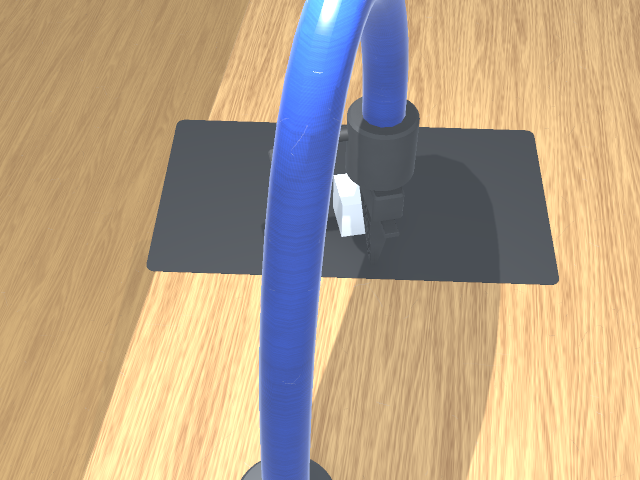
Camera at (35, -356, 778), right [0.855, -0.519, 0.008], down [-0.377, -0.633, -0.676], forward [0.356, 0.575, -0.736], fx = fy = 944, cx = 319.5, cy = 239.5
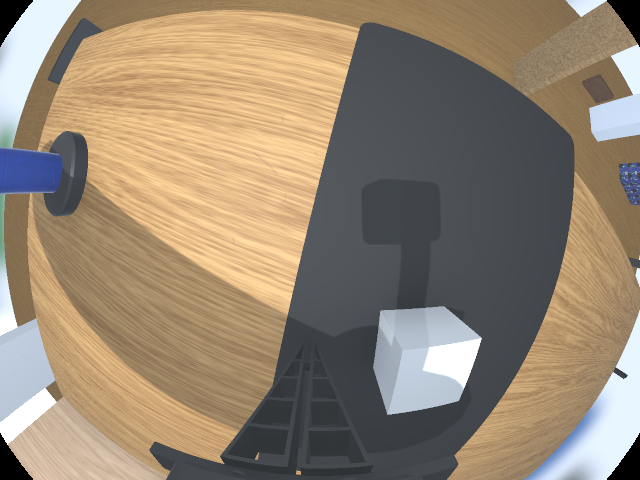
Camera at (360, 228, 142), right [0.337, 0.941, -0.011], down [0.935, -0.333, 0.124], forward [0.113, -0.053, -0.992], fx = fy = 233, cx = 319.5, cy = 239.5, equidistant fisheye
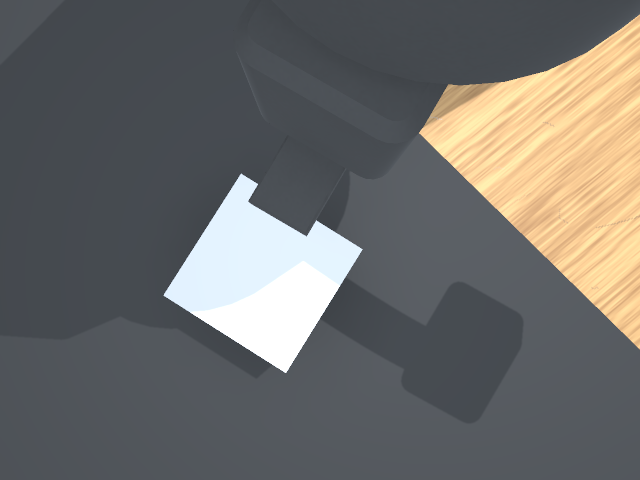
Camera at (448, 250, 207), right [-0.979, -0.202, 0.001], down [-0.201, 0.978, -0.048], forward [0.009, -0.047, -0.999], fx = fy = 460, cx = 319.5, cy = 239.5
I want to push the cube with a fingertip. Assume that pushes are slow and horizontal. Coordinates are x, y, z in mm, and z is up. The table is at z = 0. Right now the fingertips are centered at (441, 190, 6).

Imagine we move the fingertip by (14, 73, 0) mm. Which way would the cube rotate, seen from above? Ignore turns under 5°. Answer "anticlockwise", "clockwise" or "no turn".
clockwise

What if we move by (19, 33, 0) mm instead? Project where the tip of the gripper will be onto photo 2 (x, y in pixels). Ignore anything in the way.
(364, 352)

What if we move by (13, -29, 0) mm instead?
(278, 368)
